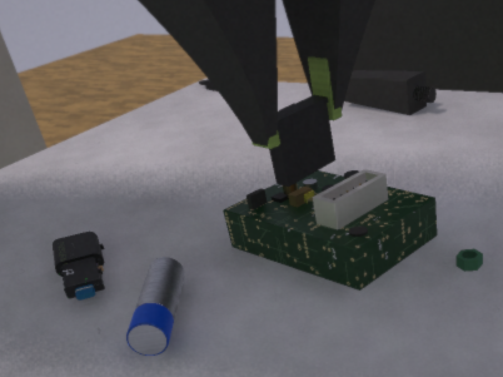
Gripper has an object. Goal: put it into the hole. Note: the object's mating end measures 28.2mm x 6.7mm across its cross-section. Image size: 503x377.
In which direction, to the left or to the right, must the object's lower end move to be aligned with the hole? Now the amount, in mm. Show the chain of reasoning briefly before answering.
Leading end at x=307, y=172, hole at x=350, y=185
Gap along the axis ≈ 7.8 mm
Pushed straight in, it lands at x=310, y=190
Its miss has a component of 40.5 px to the left
Scale that way ≈ 2.42 px/mm
Offset = 40.5 / 2.42 = 16.7 mm
=> right, 16.7 mm
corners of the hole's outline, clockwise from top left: x=320, y=196, x=365, y=172, x=378, y=175, x=333, y=200
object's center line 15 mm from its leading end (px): x=300, y=135
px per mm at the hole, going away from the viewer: 0.9
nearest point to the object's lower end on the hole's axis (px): x=347, y=167
